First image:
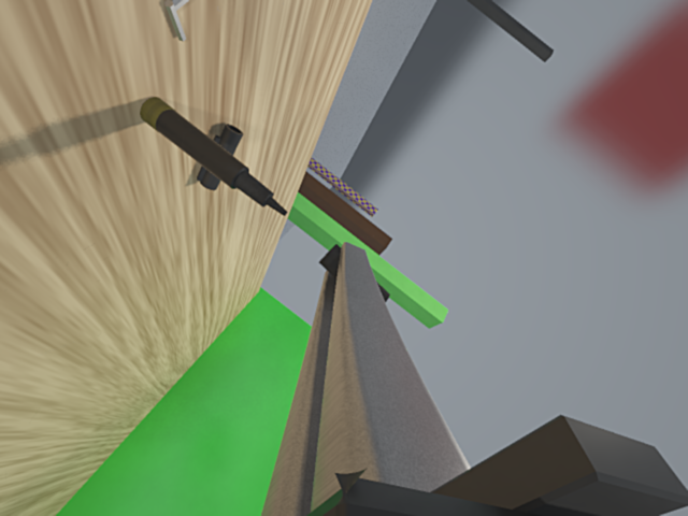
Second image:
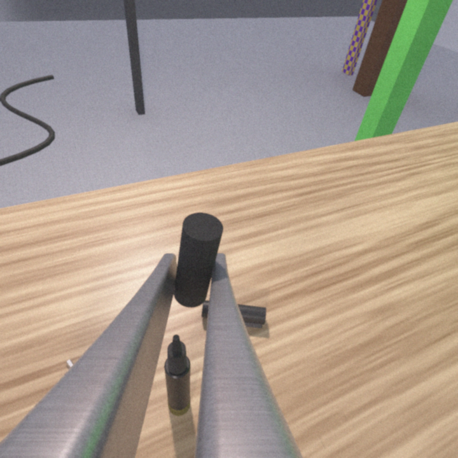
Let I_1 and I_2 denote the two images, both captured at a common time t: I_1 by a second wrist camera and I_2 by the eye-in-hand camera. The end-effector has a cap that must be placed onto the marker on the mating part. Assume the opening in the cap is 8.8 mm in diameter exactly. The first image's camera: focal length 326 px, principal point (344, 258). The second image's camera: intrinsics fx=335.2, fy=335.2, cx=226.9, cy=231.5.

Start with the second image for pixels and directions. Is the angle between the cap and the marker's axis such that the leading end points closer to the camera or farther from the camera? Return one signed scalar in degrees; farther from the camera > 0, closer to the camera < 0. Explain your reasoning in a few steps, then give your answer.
If it were straight, the cap would be seen about 36° from end-on
It's seen about 35° from end-on
Its rear end leans 36 - 35 = 1° closer to the camera, so its leading end points farther from the camera
Answer: 1

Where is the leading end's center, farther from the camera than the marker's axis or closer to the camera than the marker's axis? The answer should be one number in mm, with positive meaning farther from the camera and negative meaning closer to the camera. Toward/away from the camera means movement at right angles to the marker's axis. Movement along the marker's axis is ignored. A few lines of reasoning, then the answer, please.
The second image: leading end at (190, 293), marker at (176, 337)
The first image: leading end at (327, 252), marker at (286, 214)
Let g be the gap along the axis, d the offset away from the second image's camera, and s the offset to the right in the second image
s ≈ 5.3 mm
In the second image it looks 13.7 mm out along the axis: 0.48 g + 0.88 d - 0.04 s = 13.7
In the first image it looks 23.7 mm out along the axis: 0.98 g + 0.16 d + 0.12 s = 23.7
Solving: g = 23.0 mm, d = 3.3 mm
Answer: 3.3

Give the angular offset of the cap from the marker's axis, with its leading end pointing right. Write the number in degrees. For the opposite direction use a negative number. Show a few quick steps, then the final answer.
Leading end at (190, 293)
30 mm back along its center line: (202, 231)
If it were straight, that would be at (190, 230)
The difference has a component of 11.2 px right
At about 3.59 px/mm, that's 11.2 / 3.59 = 3.1 mm
Its rear end leans asin(3.1 / 30) = 6° that way, so its leading end points left
Answer: -6
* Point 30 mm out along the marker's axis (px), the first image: (343, 258)
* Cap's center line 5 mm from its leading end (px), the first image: (335, 260)
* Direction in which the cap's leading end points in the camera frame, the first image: [-0.73, -0.68, -0.07]
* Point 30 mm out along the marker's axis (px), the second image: (173, 289)
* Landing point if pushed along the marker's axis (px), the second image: (189, 328)
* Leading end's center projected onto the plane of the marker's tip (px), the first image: (284, 219)

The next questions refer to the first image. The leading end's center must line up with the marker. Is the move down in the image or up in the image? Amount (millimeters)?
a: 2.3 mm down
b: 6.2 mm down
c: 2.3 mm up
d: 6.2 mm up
c
